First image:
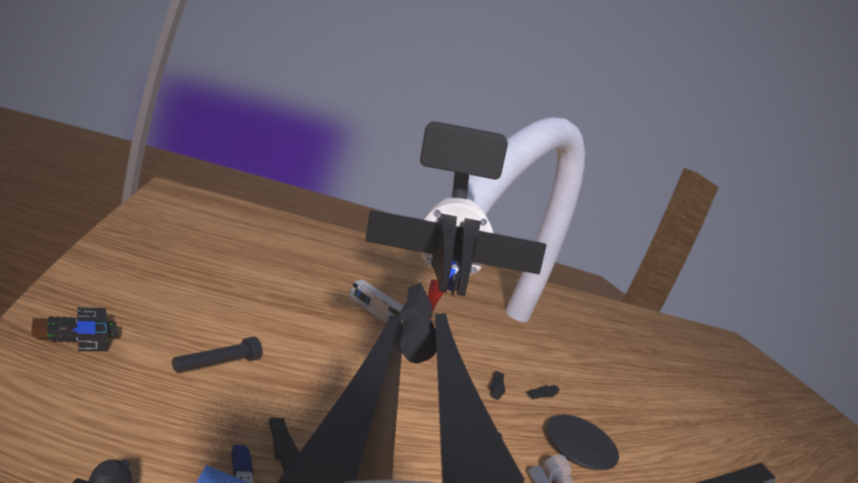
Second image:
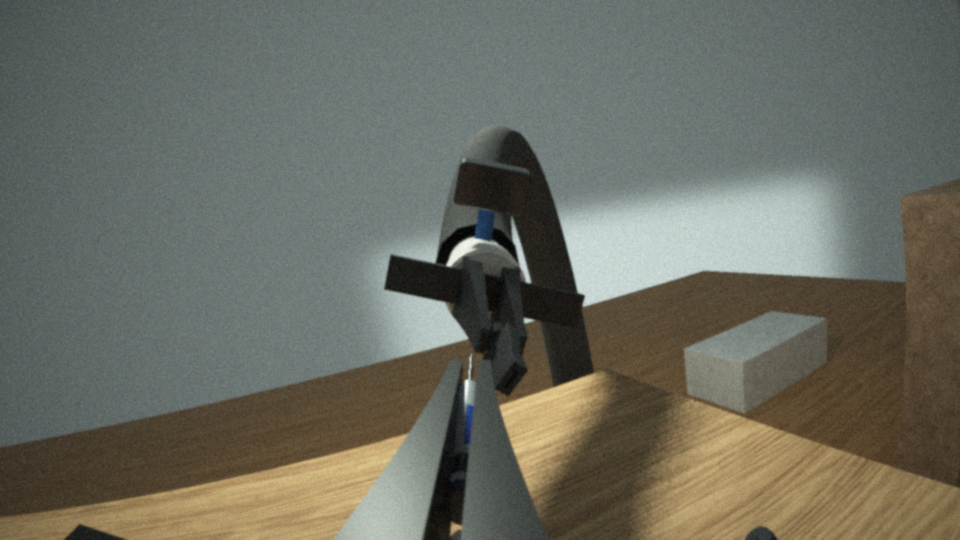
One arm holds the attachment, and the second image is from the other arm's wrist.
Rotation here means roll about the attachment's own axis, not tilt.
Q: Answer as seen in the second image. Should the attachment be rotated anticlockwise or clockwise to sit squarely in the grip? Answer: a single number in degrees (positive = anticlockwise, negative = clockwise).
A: 22
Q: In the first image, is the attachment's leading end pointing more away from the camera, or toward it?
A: away
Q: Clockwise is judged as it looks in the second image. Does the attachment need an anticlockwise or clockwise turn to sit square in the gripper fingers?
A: anticlockwise
